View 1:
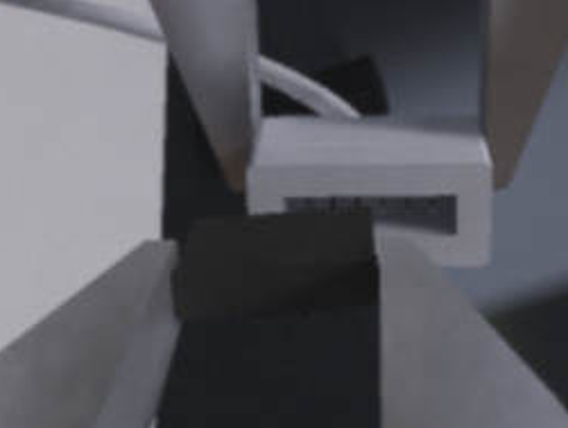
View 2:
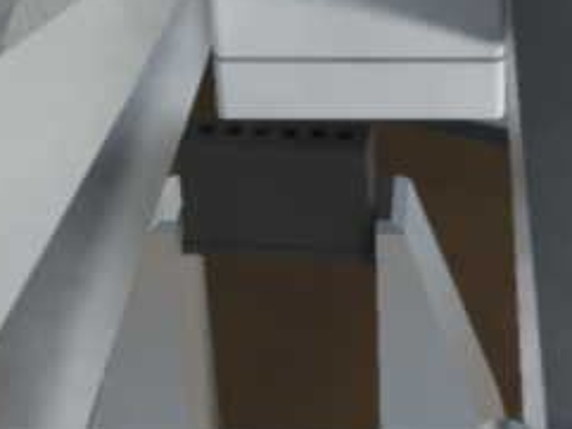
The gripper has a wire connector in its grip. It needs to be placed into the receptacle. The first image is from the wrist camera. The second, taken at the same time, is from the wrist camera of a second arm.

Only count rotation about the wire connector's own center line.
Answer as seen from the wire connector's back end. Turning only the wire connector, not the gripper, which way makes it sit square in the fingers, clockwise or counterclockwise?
Clockwise
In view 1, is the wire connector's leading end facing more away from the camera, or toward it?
Away
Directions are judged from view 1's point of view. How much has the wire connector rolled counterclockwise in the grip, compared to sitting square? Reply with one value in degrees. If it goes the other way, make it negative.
4
